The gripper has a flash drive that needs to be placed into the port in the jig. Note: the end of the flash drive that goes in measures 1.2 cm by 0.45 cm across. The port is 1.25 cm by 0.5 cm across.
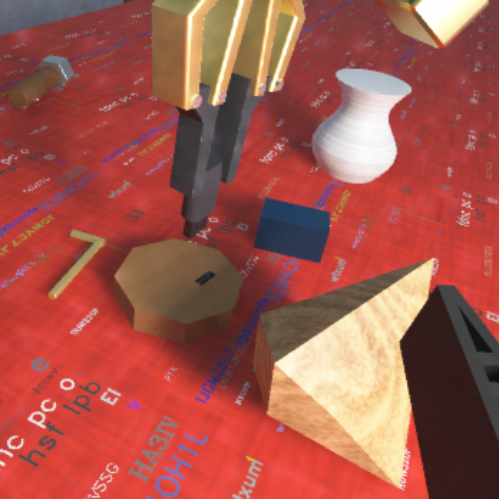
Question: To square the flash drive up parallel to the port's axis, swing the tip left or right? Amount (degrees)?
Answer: right, 2 degrees

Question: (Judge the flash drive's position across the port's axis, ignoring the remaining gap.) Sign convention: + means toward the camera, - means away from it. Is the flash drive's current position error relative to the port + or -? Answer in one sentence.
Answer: The error is +.

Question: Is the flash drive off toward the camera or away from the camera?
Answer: toward the camera

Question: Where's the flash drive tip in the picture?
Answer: [194, 231]

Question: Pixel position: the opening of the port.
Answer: [205, 278]

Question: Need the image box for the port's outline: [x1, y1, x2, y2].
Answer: [194, 270, 216, 285]

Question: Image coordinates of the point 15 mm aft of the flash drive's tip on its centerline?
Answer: [198, 206]

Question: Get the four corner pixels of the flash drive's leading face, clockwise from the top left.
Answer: [182, 234], [198, 223], [206, 227], [189, 239]

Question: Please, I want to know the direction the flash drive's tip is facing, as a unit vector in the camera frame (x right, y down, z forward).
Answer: [-0.14, 0.75, 0.64]

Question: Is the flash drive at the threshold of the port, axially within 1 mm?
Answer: no

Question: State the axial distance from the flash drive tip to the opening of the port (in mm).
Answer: 34.7 mm

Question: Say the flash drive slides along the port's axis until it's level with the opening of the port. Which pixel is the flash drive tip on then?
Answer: [186, 288]

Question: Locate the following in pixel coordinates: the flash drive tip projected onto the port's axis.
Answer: [214, 222]
